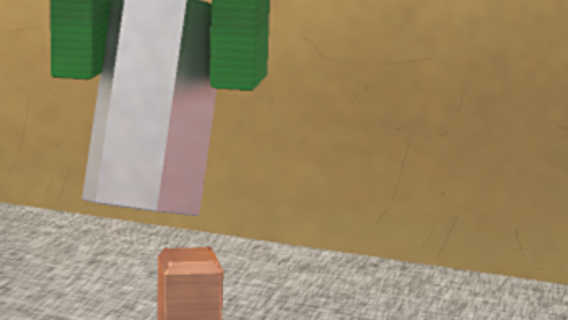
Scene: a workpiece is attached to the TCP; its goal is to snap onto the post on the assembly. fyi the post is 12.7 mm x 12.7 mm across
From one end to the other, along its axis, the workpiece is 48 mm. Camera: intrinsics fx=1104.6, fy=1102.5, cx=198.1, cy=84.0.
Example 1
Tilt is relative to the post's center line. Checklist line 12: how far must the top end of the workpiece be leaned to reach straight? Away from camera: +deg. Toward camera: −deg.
-16°
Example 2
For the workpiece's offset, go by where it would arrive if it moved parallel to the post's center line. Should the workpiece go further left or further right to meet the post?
right
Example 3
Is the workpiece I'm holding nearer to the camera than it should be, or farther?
It's farther than it should be.
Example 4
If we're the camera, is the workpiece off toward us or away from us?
away from us
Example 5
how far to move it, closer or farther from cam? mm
closer, 16.2 mm
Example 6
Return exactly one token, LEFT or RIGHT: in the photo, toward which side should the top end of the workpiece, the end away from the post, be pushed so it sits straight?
LEFT
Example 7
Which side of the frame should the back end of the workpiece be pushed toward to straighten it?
Left
